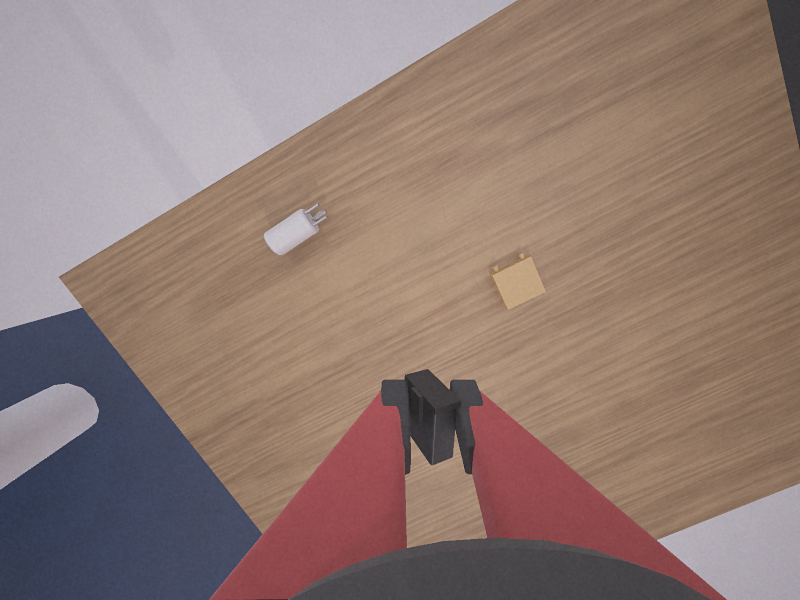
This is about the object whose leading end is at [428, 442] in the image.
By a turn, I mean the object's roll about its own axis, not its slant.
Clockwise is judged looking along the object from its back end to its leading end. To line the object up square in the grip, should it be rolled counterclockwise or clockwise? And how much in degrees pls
25.2° clockwise
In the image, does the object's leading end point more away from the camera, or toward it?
Away
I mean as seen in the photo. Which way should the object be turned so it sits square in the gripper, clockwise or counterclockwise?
Clockwise
